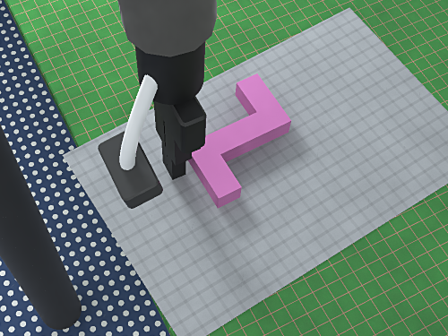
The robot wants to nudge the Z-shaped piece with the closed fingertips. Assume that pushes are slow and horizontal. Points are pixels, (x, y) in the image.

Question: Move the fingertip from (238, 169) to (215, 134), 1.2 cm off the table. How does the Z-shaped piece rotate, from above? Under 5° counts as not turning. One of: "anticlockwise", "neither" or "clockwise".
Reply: clockwise
